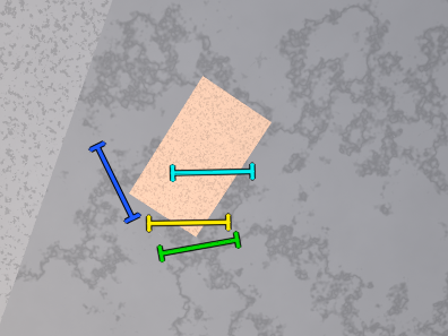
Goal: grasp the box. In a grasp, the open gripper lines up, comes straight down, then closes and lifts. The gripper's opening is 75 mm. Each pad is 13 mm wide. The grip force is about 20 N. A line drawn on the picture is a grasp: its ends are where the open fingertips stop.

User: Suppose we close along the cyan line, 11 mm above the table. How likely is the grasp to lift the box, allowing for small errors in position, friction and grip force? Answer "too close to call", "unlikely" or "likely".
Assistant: unlikely
